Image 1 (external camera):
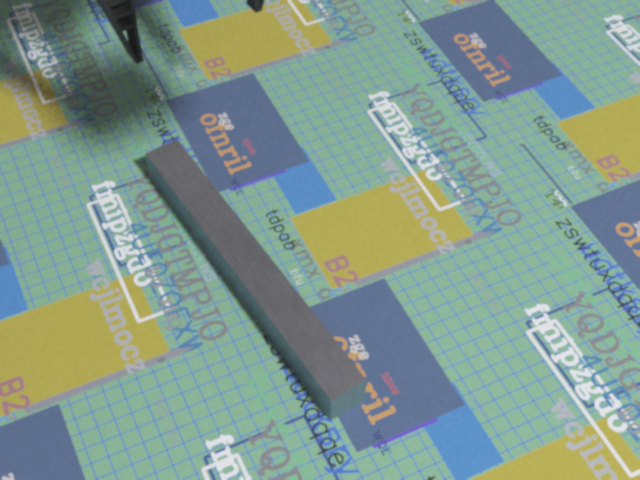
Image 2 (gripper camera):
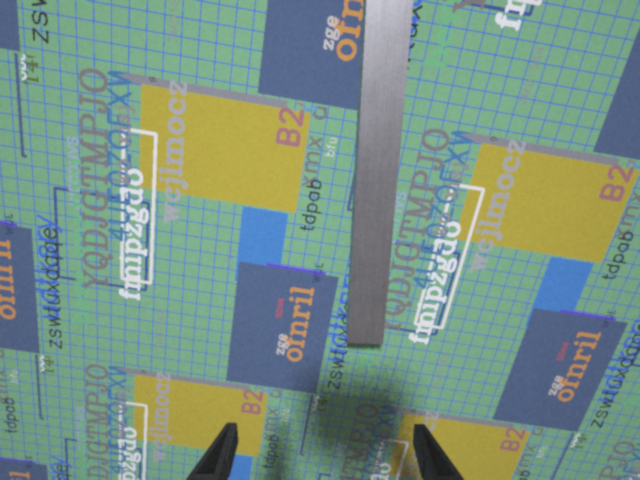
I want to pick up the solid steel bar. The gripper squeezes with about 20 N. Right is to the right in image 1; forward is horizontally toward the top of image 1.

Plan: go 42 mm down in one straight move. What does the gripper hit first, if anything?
Nothing
